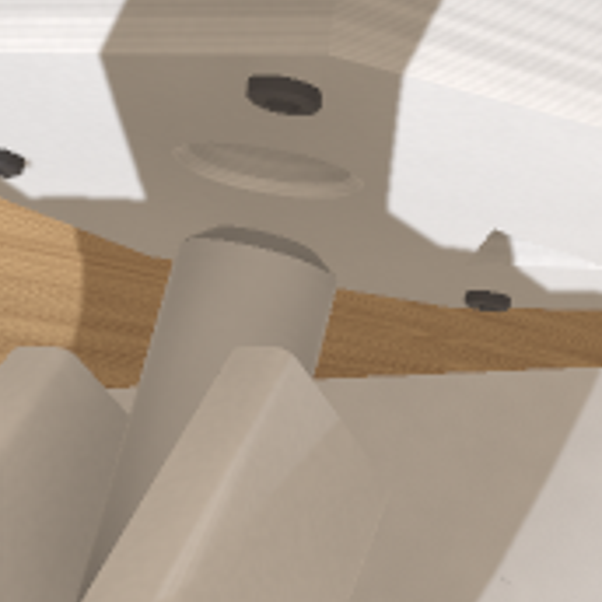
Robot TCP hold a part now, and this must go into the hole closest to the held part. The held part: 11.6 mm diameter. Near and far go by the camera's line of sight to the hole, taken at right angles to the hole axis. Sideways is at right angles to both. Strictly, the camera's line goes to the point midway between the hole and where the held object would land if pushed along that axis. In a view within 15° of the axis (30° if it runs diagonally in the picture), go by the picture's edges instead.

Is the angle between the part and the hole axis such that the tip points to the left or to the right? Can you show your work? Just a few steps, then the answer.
Tip at [265, 243]
10 mm back along its center line: [235, 354]
If it were straight, that would be at [253, 357]
The difference has a component of 17.9 px to the left
At about 14.29 px/mm, that's 17.9 / 14.29 = 1.3 mm
Its back end leans asin(1.3 / 10) = 7° that way, so its tip points to the right
Answer: right

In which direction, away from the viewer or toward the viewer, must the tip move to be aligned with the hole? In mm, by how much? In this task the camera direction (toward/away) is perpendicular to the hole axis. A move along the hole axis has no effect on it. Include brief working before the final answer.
Tip at [265, 243], hole at [270, 172]
Gap along the axis ≈ 6.8 mm
Pushed straight in, it lands at [274, 168]
Its miss has a component of 4.6 px toward the viewer
Scale that way ≈ 3.24 px/mm
Offset = 4.6 / 3.24 = 1.4 mm
Answer: 1.4 mm away
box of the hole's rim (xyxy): [186, 146, 350, 194]
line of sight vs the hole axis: 74°
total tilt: 7°
